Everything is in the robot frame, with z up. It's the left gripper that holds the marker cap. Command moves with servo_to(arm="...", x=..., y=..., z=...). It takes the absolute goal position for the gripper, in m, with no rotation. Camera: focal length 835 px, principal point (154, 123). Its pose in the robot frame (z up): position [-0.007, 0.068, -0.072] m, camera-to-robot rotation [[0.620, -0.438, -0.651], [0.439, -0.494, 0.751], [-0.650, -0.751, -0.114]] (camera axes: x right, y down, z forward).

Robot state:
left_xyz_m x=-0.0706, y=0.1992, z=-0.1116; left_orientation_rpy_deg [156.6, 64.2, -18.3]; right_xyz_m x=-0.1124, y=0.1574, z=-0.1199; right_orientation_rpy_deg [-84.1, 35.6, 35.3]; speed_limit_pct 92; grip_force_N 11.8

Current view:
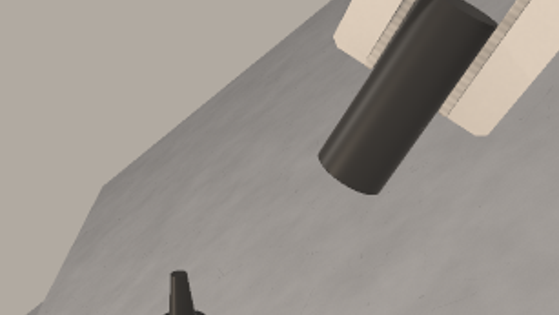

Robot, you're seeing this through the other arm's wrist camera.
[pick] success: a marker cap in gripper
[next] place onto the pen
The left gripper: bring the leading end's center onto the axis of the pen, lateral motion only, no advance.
servo_to(arm="left", x=-0.0833, y=0.1707, z=-0.0939)
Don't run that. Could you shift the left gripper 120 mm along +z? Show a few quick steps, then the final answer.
Now at x=-0.0706, y=0.1992, z=-0.1116
Move by x=0.0000, y=0.0000, z=0.1200
x: -0.0706 + 0.0000 = -0.0706
y: 0.1992 + 0.0000 = 0.1992
z: -0.1116 + 0.1200 = 0.0084
Answer: servo_to(arm="left", x=-0.0706, y=0.1992, z=0.0084)
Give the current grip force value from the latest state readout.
11.8 N
